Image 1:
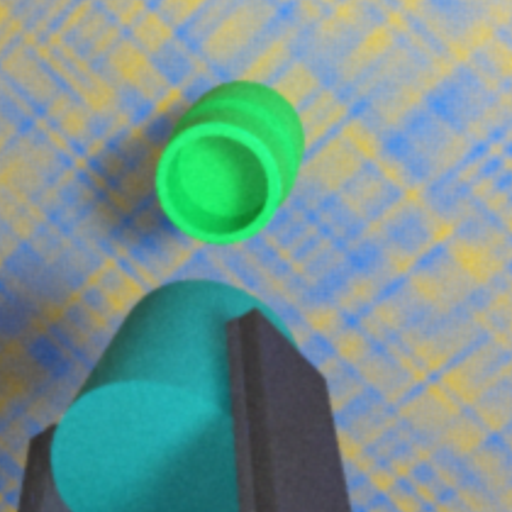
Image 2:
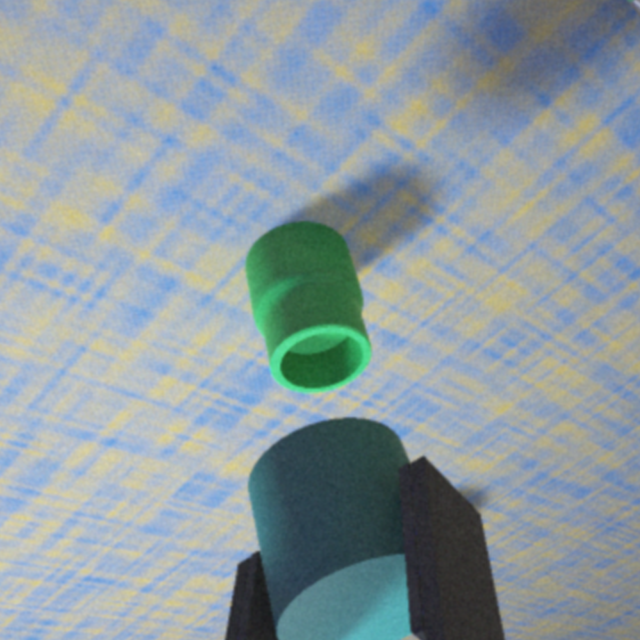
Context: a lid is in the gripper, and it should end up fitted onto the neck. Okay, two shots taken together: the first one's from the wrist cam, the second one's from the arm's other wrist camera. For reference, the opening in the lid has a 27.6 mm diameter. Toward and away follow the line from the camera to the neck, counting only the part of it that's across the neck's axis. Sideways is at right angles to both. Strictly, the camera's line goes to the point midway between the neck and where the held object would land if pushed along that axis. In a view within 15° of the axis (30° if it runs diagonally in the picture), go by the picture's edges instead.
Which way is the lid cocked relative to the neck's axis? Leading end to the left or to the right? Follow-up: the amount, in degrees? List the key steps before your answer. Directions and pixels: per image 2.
Leading end at (327, 471)
20 mm back along its center line: (354, 559)
If it were straight, that would be at (348, 566)
The difference has a component of 7.2 px to the right
At about 5.58 px/mm, that's 7.2 / 5.58 = 1.3 mm
Its back end leans asin(1.3 / 20) = 4° that way, so its leading end points to the left
Answer: Left, 4°

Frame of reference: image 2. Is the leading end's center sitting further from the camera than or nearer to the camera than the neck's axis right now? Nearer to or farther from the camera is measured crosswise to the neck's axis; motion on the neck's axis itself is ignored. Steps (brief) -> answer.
Image 2: leading end at (327, 471), neck at (322, 361)
Image 1: leading end at (208, 364), neck at (216, 185)
Let g be the gap along the axis, d the offset away from image 2's camera, and s the offset to the right in image 2
s ≈ -4.4 mm
In image 2 it looks 21.4 mm out along the axis: 0.78 g + 0.63 d + 0.01 s = 21.4
In image 1 it looks 26.3 mm out along the axis: 0.34 g - 0.78 d + 0.53 s = 26.3
Solving: g = 42.3 mm, d = -18.3 mm
Answer: Nearer

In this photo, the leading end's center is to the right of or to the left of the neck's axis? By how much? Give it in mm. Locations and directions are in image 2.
Left, 4.4 mm

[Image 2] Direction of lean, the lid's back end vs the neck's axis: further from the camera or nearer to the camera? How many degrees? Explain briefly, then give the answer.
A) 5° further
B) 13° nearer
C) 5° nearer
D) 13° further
Leading end at (327, 471)
20 mm back along its center line: (354, 559)
If it were straight, that would be at (348, 566)
The difference has a component of 3.9 px nearer to the camera
At about 2.42 px/mm, that's 3.9 / 2.42 = 1.6 mm
Its back end leans asin(1.6 / 20) = 5° that way, so its leading end points further from the camera
Answer: C
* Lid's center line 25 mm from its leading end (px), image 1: (167, 460)
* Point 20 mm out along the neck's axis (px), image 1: (198, 216)
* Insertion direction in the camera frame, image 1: [0.22, -0.22, 0.95]
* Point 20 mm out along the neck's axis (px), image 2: (337, 425)
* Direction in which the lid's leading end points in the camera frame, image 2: [-0.27, -0.63, 0.73]
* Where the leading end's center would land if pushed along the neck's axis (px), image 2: (293, 318)
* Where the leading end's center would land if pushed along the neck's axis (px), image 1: (245, 268)
